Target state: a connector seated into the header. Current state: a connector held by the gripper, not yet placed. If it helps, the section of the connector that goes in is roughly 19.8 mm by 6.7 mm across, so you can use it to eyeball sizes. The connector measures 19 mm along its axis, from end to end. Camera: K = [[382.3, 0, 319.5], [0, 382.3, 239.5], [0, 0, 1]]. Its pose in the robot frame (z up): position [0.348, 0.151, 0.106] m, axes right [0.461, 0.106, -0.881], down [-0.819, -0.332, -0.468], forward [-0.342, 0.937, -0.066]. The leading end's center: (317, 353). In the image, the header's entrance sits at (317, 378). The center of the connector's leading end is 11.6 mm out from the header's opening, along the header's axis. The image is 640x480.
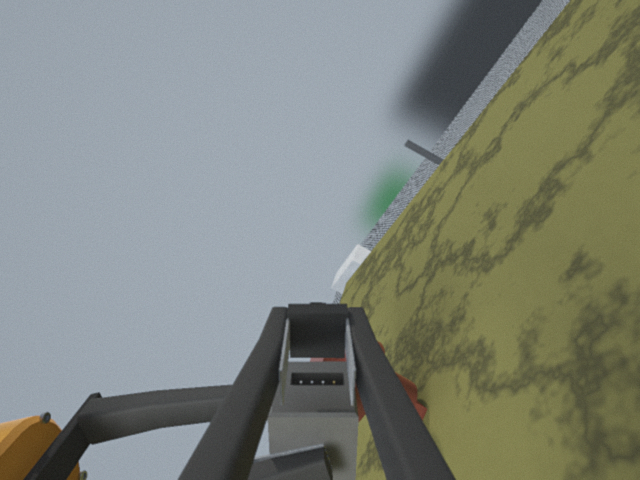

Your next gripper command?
It's lined up and straight, so slide it straight in.
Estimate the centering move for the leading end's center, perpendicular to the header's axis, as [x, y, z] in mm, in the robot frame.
[0.0, 0.0, 0.0]
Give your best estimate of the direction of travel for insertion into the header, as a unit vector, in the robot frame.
[-0.89, 0.00, -0.46]
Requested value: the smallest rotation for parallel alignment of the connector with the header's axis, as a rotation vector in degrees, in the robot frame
[0, 0, 0]
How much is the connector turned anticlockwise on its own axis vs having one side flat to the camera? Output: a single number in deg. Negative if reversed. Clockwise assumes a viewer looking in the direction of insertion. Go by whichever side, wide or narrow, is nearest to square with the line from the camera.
0
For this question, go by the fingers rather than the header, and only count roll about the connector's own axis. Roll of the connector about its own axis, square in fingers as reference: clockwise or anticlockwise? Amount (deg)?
0 degrees
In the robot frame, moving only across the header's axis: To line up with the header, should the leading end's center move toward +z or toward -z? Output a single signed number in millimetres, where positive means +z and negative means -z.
0.0
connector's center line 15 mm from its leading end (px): (317, 317)
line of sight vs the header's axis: 51 degrees
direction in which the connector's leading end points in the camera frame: [-0.01, 0.94, 0.33]
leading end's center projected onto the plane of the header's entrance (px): (317, 378)
